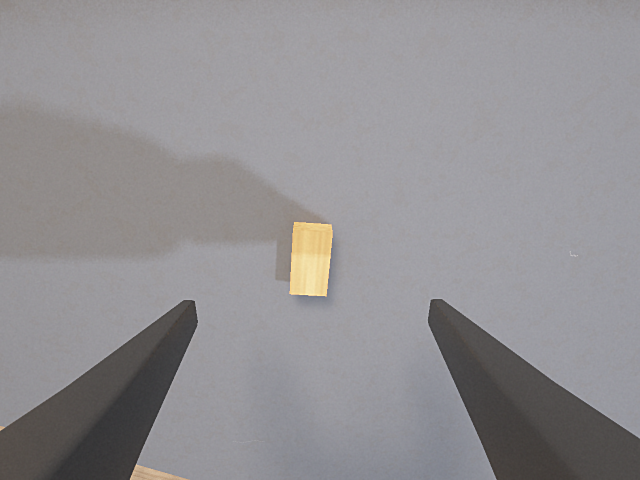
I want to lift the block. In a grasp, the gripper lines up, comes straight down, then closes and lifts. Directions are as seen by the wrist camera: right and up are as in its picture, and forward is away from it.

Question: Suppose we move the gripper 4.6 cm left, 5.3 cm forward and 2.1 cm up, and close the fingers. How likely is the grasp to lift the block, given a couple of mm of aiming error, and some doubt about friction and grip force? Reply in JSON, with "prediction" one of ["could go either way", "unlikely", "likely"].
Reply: {"prediction": "unlikely"}

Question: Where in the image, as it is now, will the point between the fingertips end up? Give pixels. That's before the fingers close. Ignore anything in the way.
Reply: [232, 252]

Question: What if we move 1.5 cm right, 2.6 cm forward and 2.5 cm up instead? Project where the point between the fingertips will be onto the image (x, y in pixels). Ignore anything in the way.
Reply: [346, 246]

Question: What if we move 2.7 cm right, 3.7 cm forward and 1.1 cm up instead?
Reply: [368, 272]

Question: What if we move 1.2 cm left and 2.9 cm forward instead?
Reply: [289, 298]

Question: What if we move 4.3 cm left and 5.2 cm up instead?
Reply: [204, 179]

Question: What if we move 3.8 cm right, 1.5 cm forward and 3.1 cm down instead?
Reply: [400, 373]

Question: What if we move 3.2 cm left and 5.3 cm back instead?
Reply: [174, 358]
